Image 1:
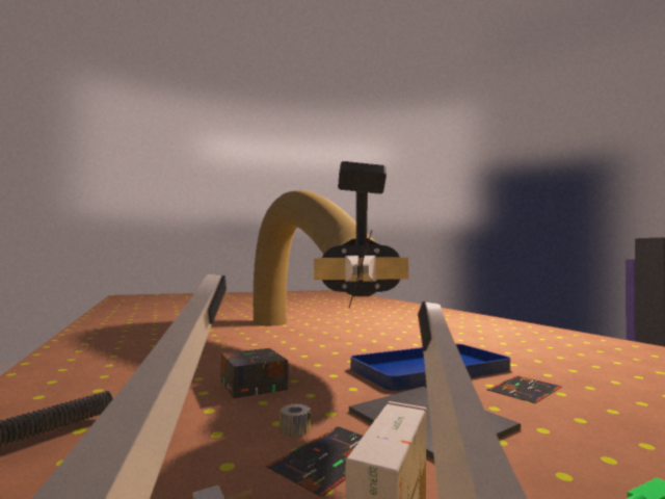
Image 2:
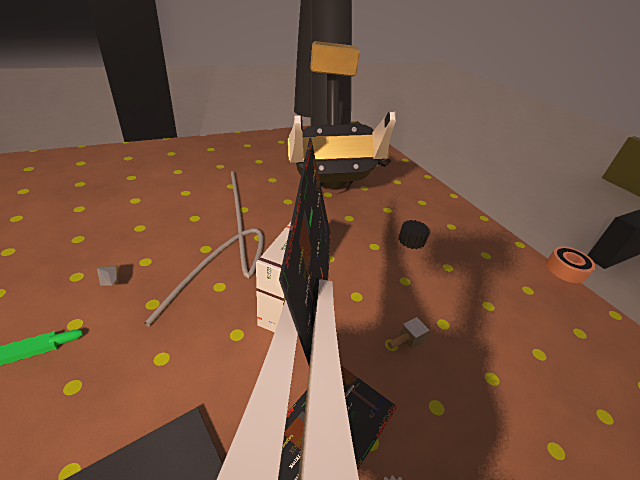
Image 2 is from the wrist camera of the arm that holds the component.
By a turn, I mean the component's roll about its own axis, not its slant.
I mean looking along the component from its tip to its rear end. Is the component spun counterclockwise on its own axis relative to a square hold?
No

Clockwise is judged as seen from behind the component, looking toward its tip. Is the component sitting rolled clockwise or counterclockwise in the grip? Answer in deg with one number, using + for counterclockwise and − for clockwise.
17

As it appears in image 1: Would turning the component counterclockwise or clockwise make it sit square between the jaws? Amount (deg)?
Counterclockwise, 17°

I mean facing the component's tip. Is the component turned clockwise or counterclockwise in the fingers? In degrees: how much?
Clockwise, 17°
